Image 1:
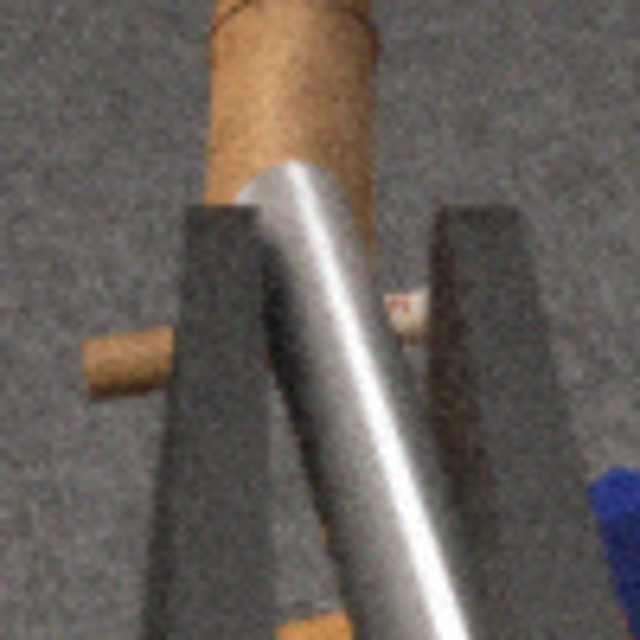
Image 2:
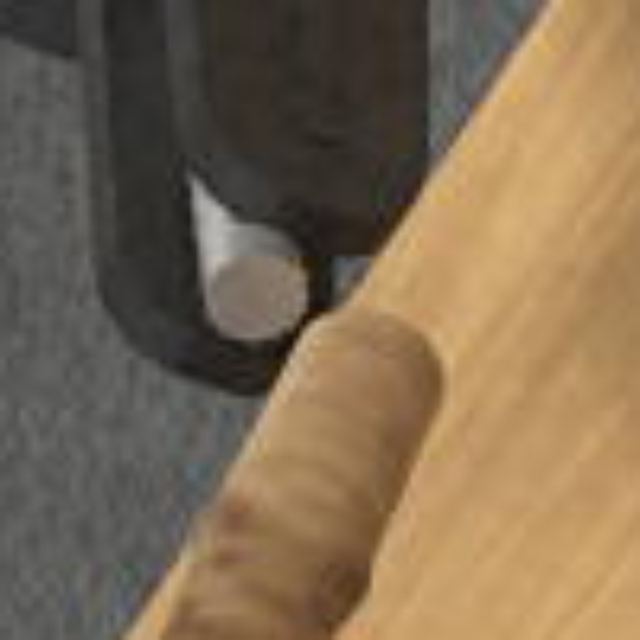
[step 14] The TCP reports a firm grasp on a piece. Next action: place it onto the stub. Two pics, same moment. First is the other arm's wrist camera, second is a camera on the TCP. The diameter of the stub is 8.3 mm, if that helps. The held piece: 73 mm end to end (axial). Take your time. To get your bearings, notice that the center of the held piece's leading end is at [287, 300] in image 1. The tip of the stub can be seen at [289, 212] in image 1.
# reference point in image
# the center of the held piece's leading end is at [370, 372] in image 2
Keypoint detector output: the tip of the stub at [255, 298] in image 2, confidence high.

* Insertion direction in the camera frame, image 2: [-0.02, -0.61, 0.79]
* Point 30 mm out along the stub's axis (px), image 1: [221, 6]
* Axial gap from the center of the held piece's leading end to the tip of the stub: 0.0038 m
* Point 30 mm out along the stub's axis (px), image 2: [289, 524]
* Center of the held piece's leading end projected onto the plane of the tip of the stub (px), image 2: [364, 345]
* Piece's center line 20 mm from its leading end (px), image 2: [299, 520]

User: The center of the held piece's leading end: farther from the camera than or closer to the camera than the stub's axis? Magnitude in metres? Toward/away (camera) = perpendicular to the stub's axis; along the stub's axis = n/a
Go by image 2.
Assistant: 0.0065 m farther

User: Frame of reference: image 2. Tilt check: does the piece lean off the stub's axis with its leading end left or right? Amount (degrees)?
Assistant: 22° right

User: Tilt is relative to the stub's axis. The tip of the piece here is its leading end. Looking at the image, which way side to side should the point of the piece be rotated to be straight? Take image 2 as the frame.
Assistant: Left

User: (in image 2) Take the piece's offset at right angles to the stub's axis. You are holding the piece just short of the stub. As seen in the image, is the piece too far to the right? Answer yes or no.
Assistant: Yes

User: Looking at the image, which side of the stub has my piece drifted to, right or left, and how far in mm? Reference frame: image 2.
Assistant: Right, 8.1 mm
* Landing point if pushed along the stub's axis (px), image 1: [296, 331]
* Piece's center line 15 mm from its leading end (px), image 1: [291, 142]

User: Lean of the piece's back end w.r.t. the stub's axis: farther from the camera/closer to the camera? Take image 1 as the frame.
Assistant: Closer

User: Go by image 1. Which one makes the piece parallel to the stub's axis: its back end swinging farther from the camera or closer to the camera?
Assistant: Farther
